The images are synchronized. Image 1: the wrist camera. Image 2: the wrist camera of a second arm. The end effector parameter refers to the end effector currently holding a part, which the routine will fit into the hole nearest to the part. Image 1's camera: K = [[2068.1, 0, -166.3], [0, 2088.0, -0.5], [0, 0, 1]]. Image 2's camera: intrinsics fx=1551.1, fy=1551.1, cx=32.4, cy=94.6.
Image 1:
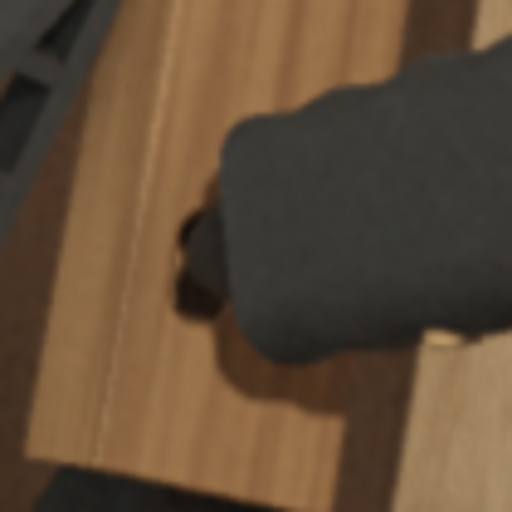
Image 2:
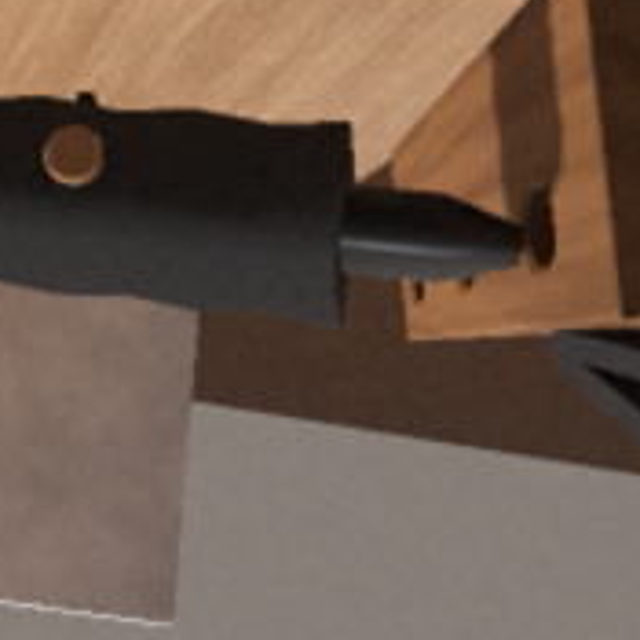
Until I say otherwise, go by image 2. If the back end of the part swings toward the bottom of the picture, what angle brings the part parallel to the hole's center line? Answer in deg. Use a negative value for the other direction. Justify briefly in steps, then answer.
Tip at [521, 246]
30 mm back along its center line: [151, 208]
If it were straight, that would be at [144, 267]
The difference has a component of 58.6 px toward the top of the picture
At about 12.1 px/mm, that's 58.6 / 12.1 = 4.8 mm
Its back end leans asin(4.8 / 30) = 9° that way, so its tip points toward the bottom of the picture
Answer: 9
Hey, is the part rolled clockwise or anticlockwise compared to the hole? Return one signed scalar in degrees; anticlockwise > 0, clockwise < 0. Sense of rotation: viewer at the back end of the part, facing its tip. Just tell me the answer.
14
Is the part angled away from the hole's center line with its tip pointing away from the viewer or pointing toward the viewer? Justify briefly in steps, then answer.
If it were straight, the part would be seen about 78° from end-on
It's seen about 87° from end-on
Its back end leans 87 - 78 = 9° away from the viewer, so its tip points toward the viewer
Answer: toward
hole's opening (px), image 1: [204, 267]
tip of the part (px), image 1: [197, 258]
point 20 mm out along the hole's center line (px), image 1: [296, 259]
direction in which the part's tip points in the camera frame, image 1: [-0.43, 0.25, 0.87]
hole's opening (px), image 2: [537, 227]
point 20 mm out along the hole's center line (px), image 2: [282, 241]
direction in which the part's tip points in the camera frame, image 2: [0.96, 0.08, -0.26]
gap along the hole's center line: 1.3 mm
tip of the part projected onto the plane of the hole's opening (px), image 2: [537, 245]
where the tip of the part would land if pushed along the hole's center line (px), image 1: [192, 259]
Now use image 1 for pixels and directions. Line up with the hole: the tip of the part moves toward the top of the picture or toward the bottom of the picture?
down
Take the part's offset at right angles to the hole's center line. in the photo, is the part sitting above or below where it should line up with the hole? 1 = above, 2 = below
1
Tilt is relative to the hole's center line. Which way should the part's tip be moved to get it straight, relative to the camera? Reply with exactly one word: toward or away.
away
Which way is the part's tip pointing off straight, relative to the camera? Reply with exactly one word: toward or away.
toward
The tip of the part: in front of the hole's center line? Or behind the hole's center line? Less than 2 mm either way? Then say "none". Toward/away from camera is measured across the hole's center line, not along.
none
